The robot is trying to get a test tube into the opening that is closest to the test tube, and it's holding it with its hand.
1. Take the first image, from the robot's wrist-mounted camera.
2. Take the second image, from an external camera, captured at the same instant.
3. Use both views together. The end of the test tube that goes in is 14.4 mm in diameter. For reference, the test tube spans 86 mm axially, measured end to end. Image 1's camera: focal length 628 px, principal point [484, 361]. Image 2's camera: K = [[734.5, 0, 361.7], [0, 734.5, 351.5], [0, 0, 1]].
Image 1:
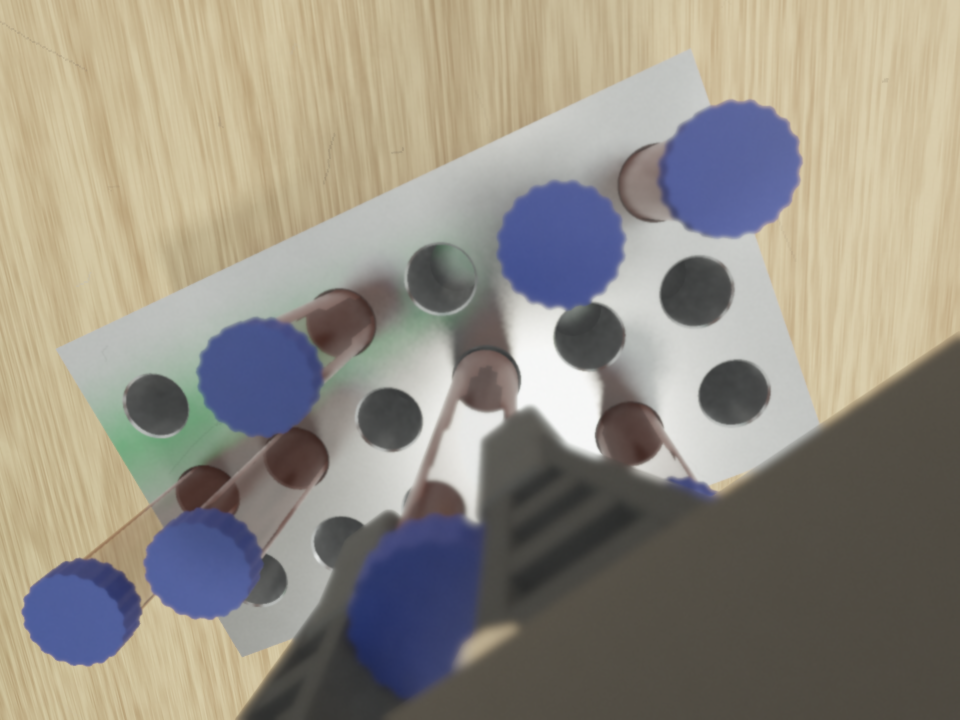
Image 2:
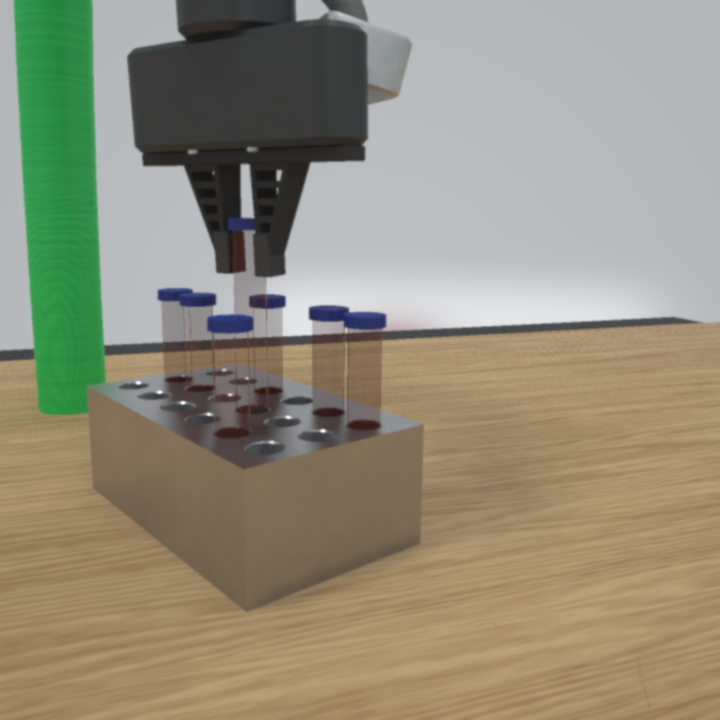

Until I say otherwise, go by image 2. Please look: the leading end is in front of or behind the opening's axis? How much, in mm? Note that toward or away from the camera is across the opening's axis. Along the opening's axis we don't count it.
Behind, 0.1 mm
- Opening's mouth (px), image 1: [486, 379]
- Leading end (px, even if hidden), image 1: [485, 380]
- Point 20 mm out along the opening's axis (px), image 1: [481, 407]
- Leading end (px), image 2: [252, 408]
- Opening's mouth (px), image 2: [252, 409]
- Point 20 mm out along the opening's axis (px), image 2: [251, 366]
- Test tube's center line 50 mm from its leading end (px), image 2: [250, 300]
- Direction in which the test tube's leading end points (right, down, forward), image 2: [-0.01, 0.98, 0.20]
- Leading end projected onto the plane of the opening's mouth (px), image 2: [252, 409]
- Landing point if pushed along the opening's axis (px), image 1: [486, 380]
